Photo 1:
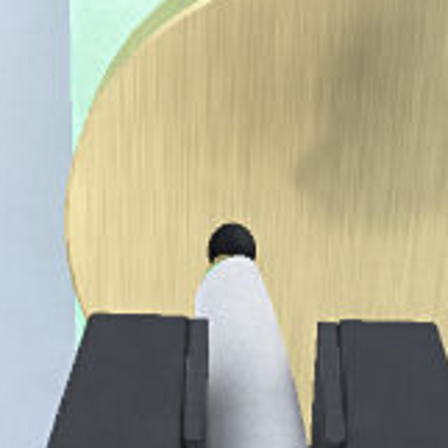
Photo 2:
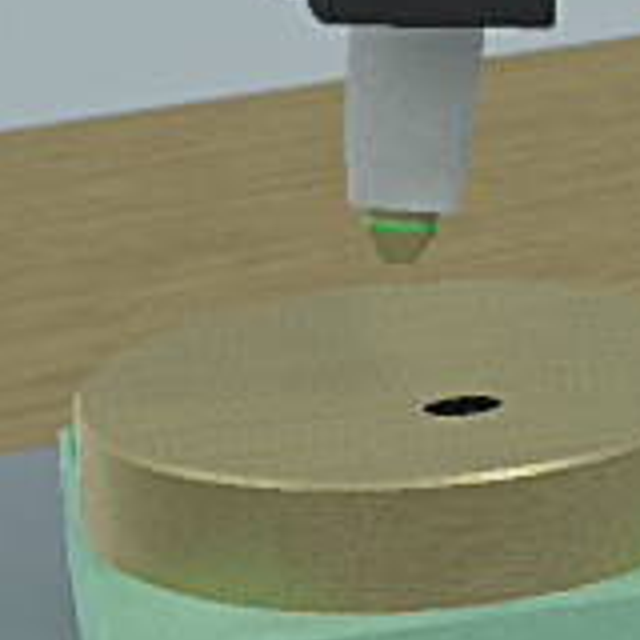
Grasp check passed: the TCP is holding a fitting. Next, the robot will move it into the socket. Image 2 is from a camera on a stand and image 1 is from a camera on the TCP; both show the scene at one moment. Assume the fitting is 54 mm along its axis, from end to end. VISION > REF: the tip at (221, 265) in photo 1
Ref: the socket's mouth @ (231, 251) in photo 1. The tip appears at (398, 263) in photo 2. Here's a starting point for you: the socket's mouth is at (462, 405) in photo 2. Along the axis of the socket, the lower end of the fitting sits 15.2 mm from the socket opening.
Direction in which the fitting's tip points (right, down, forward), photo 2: [-0.07, 1.00, -0.01]
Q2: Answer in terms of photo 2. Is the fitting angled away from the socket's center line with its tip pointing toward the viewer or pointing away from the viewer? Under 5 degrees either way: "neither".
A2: Toward
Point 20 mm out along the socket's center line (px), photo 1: (224, 329)
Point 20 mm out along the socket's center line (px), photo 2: (452, 207)
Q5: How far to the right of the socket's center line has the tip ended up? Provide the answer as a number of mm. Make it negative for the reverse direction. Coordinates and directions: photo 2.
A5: -5.4
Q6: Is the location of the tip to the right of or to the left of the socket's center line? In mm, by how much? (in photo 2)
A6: Left, 5.4 mm
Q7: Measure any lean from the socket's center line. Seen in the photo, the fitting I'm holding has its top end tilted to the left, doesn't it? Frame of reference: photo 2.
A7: No
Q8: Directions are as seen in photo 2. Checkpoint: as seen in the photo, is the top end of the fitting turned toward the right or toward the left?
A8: right
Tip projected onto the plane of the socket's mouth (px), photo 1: (227, 209)
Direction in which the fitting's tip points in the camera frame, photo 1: [-0.13, -0.59, 0.80]
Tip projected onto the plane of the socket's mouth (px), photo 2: (407, 414)
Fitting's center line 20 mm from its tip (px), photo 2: (414, 56)
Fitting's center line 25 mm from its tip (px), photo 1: (248, 412)
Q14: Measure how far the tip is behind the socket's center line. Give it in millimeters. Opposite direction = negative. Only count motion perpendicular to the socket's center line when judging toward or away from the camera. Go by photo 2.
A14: -1.6
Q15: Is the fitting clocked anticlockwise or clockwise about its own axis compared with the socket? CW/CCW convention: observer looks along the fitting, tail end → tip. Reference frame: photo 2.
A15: Clockwise
